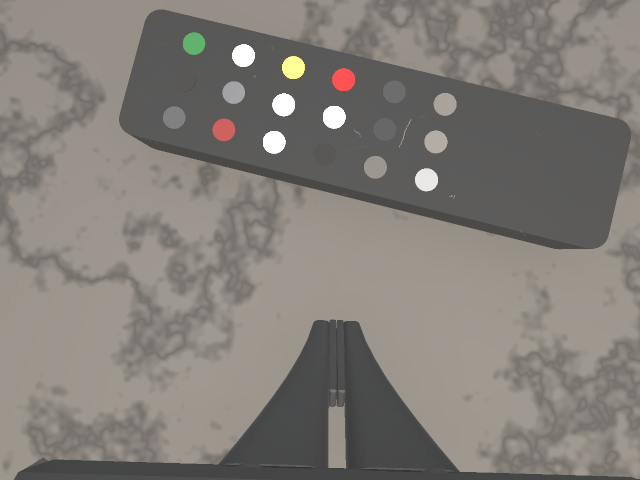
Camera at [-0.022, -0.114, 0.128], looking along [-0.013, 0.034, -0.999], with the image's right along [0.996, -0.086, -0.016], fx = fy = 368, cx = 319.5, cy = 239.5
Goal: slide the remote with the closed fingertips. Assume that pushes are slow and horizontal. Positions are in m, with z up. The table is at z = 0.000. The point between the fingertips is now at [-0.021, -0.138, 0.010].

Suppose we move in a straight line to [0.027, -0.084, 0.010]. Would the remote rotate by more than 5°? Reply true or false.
true

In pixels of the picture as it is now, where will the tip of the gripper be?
[467, 148]

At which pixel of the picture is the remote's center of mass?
[368, 135]

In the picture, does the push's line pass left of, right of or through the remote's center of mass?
Right of it

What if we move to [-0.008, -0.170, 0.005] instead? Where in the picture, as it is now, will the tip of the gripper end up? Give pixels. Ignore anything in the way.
[383, 417]

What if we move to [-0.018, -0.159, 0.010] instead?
[350, 394]
